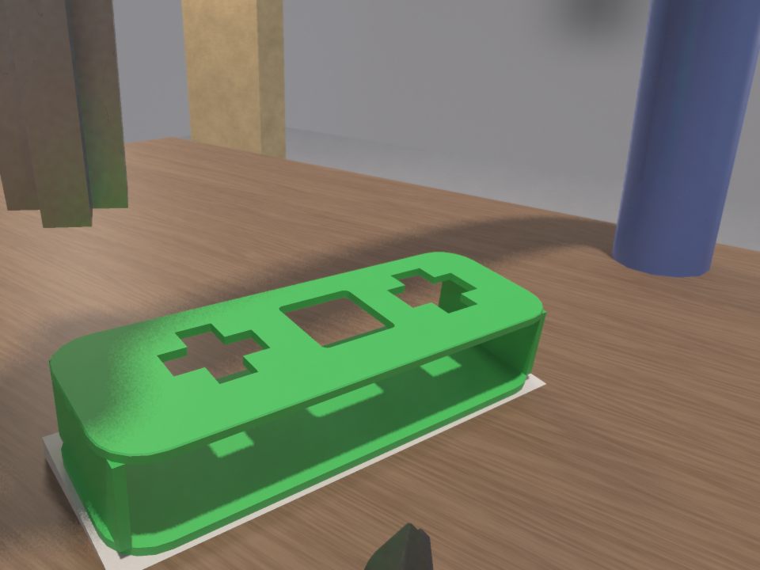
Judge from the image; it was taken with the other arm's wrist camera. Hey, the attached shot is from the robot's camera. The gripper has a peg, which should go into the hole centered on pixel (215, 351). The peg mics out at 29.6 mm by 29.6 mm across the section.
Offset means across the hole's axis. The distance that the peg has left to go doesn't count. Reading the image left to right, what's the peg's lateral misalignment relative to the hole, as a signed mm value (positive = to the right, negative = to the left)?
-36.0 mm

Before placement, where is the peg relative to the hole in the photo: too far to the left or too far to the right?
It's too far to the left.

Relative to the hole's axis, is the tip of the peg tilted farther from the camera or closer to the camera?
Farther

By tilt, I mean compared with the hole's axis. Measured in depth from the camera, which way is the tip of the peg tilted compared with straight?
Away from the camera

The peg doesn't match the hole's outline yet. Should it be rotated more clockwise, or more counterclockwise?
It should be rotated more counterclockwise.

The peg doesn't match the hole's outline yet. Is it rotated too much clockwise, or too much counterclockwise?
It's rotated too much clockwise.

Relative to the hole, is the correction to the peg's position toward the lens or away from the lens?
Toward the lens

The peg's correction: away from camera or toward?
Toward the camera.
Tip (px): (70, 198)
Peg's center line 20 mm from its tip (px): (61, 130)
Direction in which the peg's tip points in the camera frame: [-0.15, 0.80, 0.59]
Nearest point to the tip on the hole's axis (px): (214, 228)
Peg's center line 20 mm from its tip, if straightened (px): (62, 126)
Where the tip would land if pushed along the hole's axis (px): (83, 319)
